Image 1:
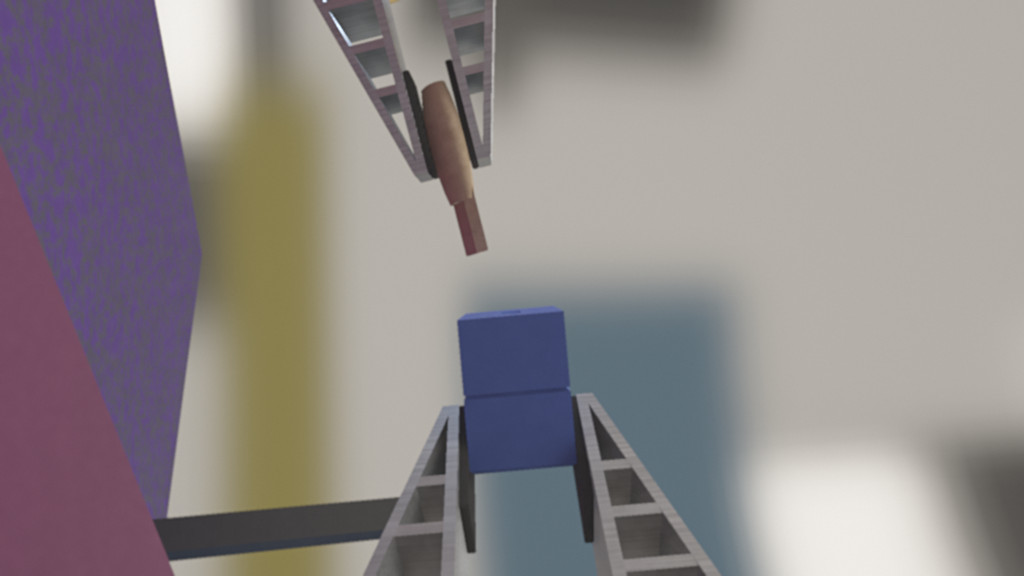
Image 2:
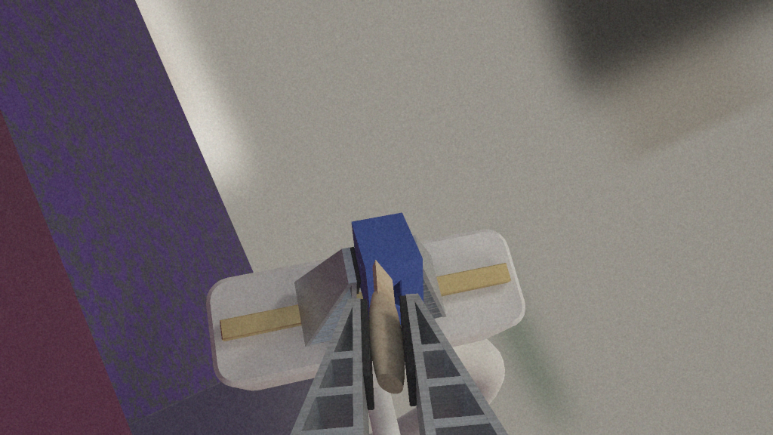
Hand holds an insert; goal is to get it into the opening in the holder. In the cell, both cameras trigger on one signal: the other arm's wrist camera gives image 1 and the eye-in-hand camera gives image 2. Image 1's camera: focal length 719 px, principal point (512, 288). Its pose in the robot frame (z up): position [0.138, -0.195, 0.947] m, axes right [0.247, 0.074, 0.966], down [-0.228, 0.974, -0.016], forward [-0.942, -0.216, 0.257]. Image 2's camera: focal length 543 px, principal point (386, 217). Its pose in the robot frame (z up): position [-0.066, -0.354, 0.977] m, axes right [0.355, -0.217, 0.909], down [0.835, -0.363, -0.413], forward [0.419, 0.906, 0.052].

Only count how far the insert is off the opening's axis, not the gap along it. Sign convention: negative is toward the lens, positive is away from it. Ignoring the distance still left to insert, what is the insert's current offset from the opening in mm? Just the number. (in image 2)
-21.6
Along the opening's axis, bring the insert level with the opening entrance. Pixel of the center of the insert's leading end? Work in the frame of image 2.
(371, 243)
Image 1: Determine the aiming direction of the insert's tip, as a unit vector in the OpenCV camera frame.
[0.25, 0.97, 0.03]
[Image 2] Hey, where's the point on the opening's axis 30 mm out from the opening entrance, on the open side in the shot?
(424, 376)
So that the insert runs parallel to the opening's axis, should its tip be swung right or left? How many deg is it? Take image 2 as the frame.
left, 9 degrees
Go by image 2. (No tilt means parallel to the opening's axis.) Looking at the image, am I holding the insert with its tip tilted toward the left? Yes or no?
No
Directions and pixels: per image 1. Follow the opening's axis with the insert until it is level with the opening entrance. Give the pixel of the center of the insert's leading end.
(480, 310)
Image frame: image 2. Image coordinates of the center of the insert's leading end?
(380, 270)
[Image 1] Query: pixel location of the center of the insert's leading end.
(475, 253)
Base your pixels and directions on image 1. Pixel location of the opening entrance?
(510, 312)
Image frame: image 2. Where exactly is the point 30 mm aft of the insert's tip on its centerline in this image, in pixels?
(388, 367)
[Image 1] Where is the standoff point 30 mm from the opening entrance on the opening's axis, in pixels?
(494, 137)
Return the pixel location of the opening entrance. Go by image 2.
(396, 295)
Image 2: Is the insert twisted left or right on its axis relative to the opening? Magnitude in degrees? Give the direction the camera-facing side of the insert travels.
left, 28 degrees
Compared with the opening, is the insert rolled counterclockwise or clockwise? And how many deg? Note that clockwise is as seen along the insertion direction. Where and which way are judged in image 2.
counterclockwise, 28 degrees
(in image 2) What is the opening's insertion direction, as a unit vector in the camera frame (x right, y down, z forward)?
[-0.22, -0.56, 0.80]
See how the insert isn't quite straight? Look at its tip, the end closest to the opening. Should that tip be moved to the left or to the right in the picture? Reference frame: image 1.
Left
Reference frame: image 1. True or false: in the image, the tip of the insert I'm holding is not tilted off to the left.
True
